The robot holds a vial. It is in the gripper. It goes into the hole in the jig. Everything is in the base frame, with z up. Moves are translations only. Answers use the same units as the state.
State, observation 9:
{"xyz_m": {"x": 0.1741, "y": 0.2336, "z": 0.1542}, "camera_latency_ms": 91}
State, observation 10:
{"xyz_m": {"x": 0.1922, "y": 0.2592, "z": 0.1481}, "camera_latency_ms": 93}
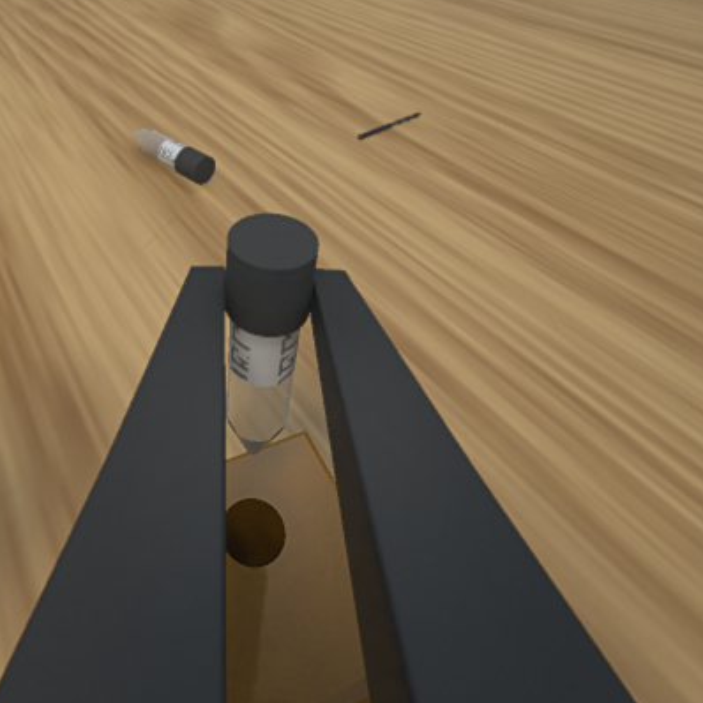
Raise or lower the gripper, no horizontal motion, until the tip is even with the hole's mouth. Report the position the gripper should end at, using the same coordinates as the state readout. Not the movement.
{"x": 0.1922, "y": 0.2592, "z": 0.1357}
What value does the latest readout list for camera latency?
93 ms
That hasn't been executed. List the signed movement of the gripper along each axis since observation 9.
{"x": 0.0181, "y": 0.0256, "z": -0.0061}
